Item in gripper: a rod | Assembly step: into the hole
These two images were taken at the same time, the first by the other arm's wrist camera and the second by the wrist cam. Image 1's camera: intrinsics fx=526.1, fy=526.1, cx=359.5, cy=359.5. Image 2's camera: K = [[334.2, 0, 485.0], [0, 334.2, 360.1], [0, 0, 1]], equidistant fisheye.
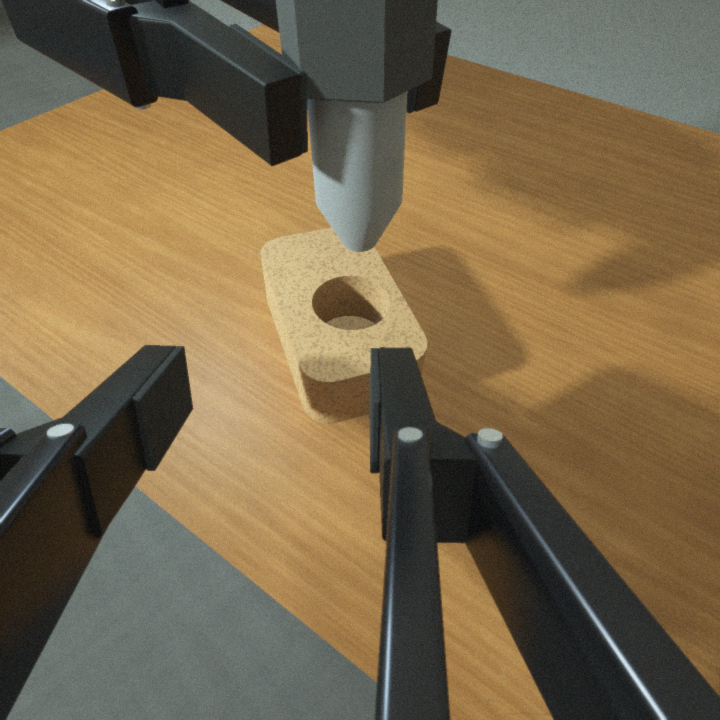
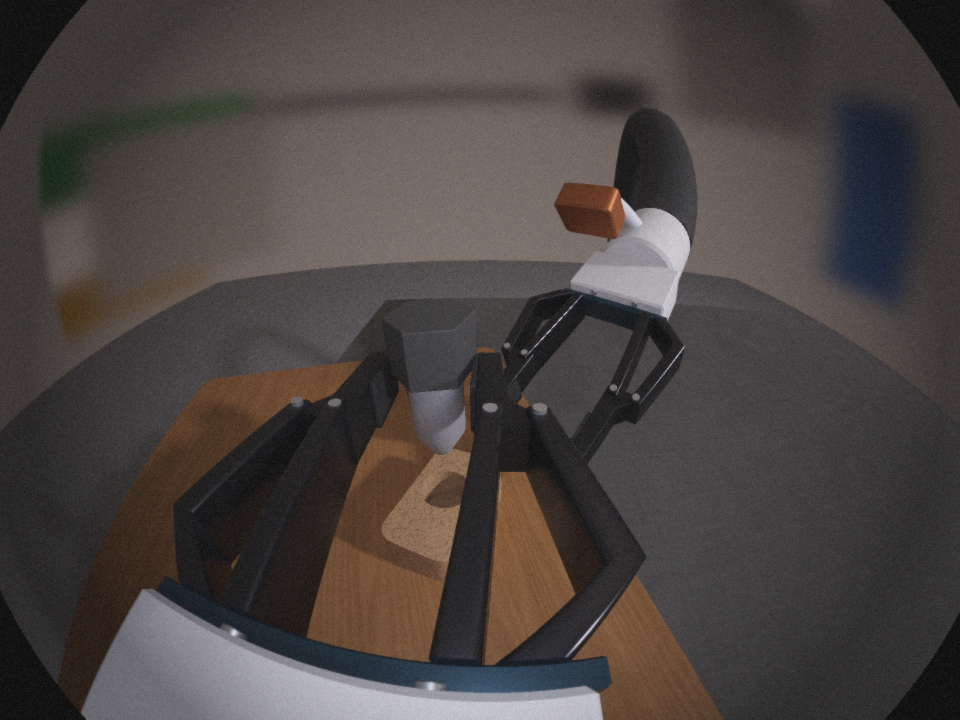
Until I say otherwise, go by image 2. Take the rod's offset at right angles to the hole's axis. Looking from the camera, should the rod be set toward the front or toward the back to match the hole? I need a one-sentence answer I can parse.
It should be set toward the front.
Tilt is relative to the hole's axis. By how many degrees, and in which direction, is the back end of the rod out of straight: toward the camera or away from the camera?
4°, toward the camera
